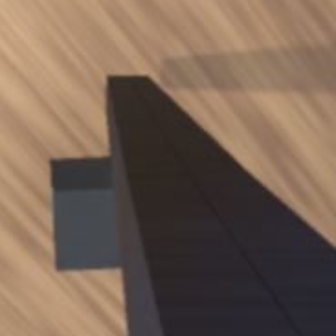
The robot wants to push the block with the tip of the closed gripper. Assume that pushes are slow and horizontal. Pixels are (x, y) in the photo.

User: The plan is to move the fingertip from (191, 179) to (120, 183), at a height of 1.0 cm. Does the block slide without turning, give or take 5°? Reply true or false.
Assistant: false
